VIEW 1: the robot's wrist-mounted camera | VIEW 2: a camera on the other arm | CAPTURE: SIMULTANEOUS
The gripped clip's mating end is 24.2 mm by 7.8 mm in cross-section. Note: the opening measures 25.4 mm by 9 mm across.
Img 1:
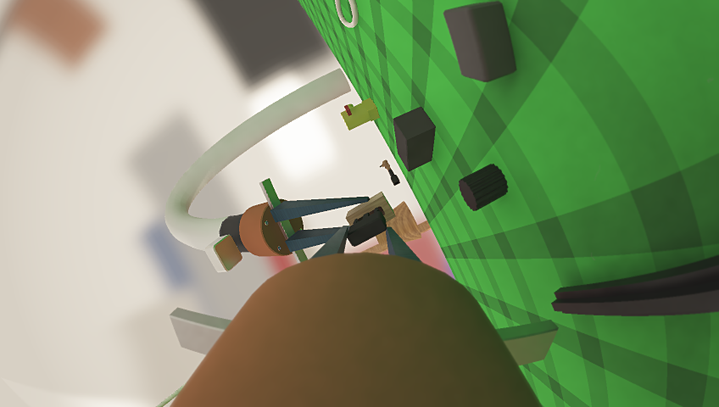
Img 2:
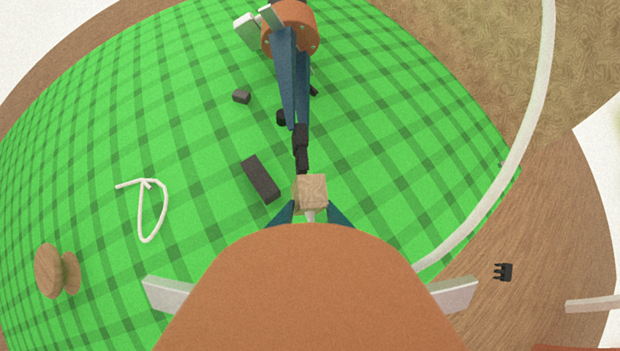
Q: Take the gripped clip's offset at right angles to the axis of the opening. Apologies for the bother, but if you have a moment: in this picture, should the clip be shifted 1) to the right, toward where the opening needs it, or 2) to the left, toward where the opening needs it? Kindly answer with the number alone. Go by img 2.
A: 1

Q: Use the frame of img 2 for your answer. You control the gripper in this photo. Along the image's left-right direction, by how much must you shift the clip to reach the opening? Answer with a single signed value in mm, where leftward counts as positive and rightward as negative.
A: -2.4 mm

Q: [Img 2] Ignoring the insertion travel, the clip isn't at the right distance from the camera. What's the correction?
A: Move it farther from the camera.
